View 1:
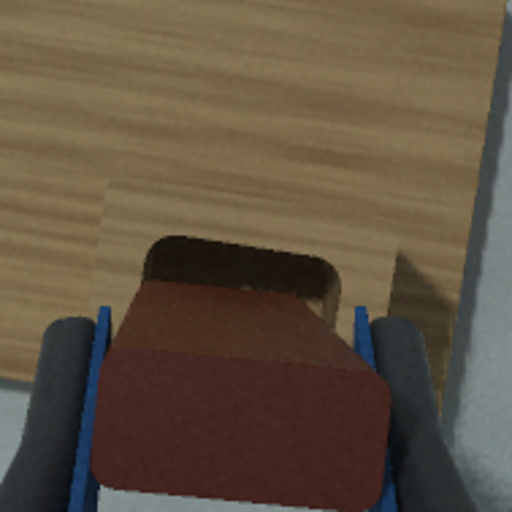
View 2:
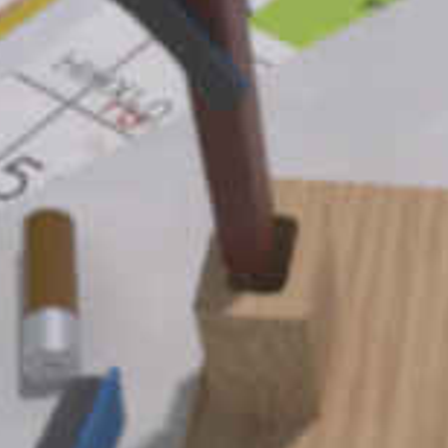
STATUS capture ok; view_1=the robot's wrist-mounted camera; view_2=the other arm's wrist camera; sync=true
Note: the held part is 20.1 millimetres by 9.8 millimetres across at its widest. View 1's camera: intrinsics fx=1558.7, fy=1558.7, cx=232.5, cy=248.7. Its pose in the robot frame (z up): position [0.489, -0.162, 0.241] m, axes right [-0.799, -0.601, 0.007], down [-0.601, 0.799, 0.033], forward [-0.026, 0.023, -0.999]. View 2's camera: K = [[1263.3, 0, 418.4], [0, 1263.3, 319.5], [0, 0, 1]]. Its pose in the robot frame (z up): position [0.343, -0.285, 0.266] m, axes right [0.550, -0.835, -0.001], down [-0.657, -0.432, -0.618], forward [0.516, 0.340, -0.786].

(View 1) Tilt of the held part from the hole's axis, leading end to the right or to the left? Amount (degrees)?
Left, 1 deg
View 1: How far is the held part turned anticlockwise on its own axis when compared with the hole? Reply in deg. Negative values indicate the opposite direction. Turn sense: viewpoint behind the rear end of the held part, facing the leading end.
+3
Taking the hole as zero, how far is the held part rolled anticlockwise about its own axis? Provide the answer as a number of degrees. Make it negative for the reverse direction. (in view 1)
+3
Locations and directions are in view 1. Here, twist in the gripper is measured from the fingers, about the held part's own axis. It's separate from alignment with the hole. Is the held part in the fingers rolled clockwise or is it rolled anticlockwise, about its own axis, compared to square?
Clockwise
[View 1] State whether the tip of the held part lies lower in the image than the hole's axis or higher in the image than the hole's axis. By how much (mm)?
Lower, 2.9 mm
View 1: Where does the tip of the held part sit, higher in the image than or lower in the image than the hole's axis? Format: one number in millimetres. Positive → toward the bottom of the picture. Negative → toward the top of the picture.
+2.9
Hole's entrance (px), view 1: (238, 302)
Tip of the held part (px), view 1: (218, 328)
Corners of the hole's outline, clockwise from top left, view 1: (149, 230), (346, 261), (328, 373), (131, 342)
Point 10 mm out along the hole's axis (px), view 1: (239, 307)
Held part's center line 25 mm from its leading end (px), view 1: (223, 349)
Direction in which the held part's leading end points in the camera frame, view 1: [-0.03, -0.04, 1.00]
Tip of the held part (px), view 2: (248, 235)
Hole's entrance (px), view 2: (263, 253)
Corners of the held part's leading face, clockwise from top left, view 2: (232, 201), (275, 202), (265, 270), (220, 269)
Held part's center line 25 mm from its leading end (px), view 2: (235, 156)
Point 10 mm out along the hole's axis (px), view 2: (258, 222)
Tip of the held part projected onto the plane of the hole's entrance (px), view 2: (250, 245)
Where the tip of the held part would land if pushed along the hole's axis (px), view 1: (218, 325)
